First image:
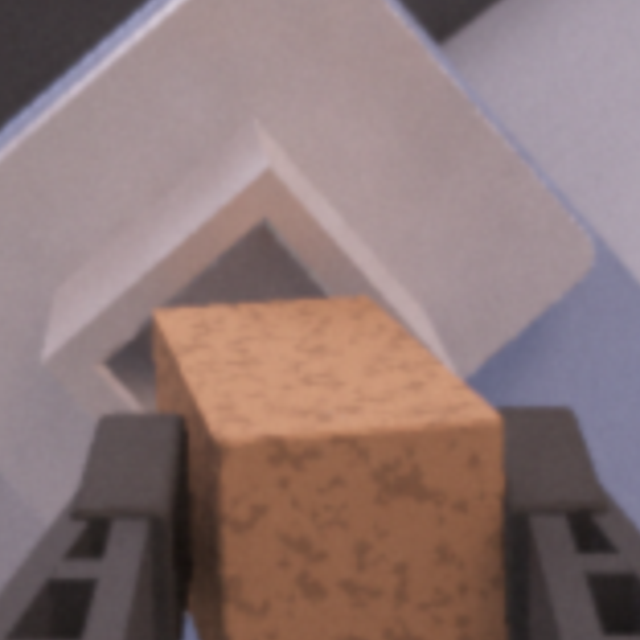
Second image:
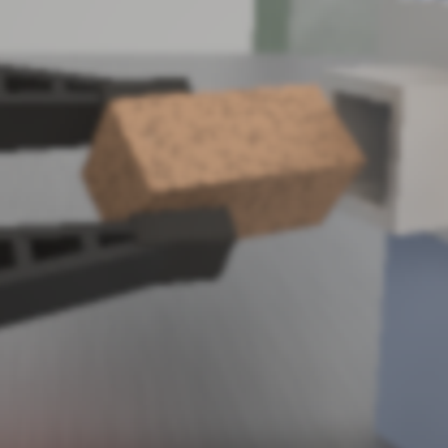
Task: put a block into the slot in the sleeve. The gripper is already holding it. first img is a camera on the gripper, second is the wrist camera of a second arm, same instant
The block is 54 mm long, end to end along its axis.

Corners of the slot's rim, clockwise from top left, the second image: (331, 90), (389, 104), (383, 209), (326, 186)
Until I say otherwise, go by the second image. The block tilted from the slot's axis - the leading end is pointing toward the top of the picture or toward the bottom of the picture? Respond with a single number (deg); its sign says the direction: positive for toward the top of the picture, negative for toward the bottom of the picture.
1.9
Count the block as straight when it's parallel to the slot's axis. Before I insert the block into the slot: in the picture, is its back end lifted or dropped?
Dropped
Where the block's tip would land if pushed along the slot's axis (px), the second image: (356, 151)
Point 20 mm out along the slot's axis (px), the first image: (264, 432)
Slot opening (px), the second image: (356, 147)
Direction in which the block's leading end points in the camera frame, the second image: [0.77, -0.10, 0.63]
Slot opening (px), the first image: (253, 374)
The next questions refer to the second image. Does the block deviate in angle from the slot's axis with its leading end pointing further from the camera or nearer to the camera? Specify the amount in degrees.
Further, 6.6°
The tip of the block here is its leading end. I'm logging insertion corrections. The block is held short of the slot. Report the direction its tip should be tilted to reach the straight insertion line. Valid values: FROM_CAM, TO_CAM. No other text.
TO_CAM
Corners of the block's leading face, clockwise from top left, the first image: (156, 313), (362, 298), (370, 504), (165, 521)
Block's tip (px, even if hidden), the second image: (319, 155)
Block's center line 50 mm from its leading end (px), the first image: (356, 557)
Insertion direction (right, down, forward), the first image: [-0.05, -0.10, 0.99]
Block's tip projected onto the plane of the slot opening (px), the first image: (259, 380)
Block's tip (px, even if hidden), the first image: (264, 409)
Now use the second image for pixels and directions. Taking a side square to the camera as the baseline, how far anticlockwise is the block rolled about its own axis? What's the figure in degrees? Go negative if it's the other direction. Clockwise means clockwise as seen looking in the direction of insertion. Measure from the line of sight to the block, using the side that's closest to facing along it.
35.8
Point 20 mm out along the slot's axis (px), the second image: (284, 154)
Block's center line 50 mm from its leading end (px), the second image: (131, 179)
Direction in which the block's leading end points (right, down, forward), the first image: [-0.14, -0.02, 0.99]
